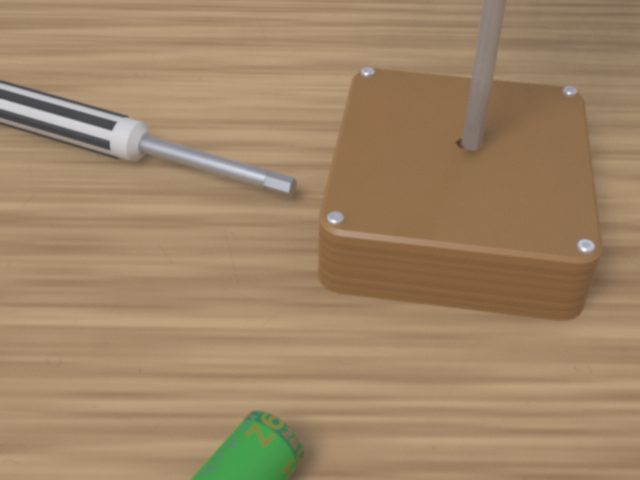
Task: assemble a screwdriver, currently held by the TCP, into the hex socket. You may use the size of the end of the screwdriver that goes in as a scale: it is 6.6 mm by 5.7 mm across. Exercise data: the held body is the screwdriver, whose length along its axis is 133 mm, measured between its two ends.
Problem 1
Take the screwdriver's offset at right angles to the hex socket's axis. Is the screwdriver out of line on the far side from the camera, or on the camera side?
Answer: On the camera side, 3.6 mm.

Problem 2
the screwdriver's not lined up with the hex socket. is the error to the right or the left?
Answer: to the right
